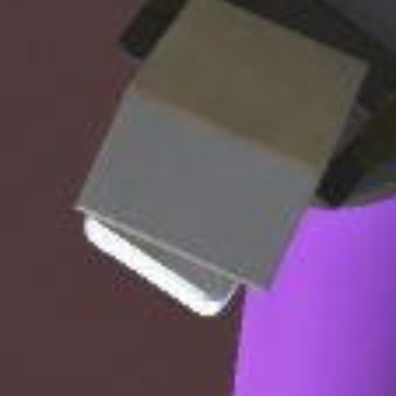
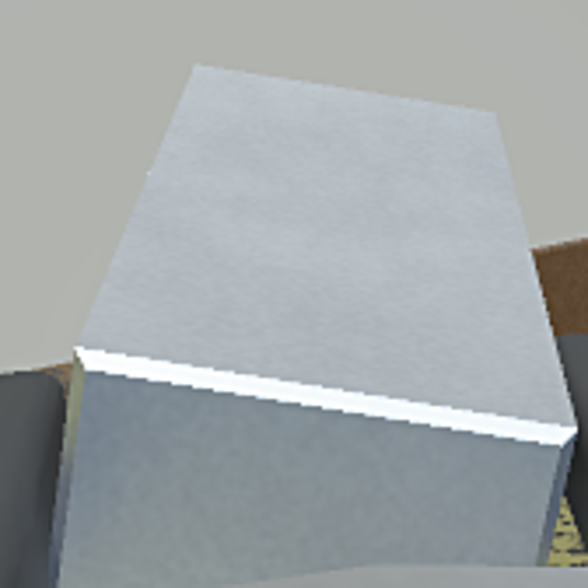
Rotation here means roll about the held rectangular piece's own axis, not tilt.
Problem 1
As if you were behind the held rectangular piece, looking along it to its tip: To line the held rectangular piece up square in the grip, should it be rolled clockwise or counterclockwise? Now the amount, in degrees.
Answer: 12 degrees counterclockwise

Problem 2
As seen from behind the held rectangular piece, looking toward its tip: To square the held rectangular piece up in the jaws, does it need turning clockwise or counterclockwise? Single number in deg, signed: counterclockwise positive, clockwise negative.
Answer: 12
